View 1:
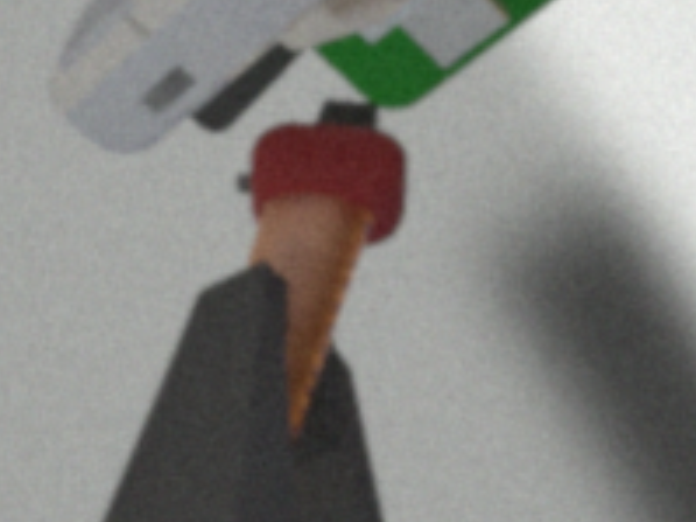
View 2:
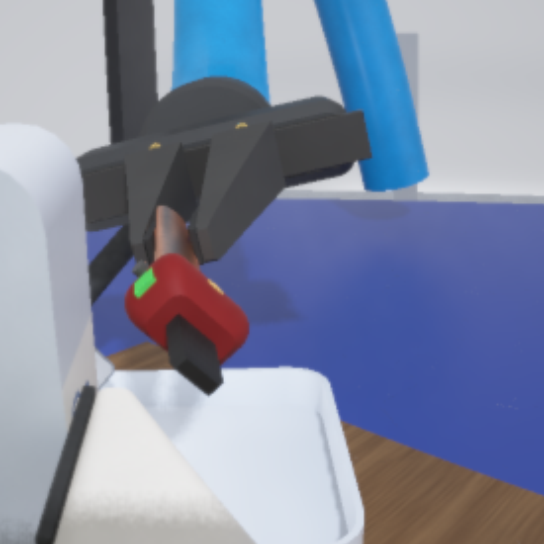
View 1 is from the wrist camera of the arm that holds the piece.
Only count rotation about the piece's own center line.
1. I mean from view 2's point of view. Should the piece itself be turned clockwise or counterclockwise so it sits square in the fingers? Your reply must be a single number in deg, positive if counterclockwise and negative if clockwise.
-31
